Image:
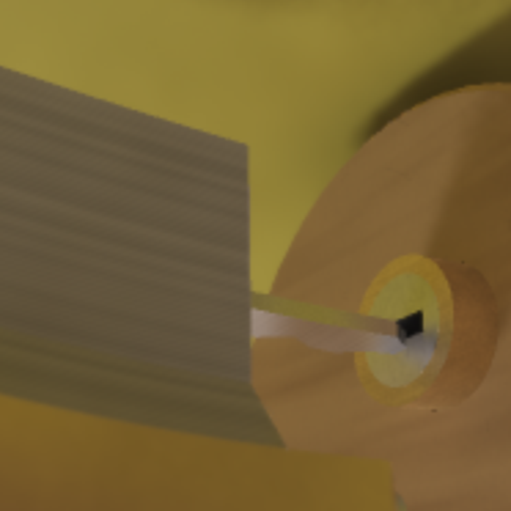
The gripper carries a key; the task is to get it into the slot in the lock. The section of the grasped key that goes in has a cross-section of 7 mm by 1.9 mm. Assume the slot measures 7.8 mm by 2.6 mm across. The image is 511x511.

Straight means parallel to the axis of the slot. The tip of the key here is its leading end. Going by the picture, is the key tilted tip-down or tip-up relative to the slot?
tip-down

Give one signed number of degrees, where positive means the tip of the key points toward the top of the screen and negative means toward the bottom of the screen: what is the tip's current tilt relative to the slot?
-1.7

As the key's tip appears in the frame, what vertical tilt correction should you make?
Tip tilted up

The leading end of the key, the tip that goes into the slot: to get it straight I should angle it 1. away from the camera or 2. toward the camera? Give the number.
1

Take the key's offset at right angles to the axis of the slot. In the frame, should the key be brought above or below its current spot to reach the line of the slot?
Above

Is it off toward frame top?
No
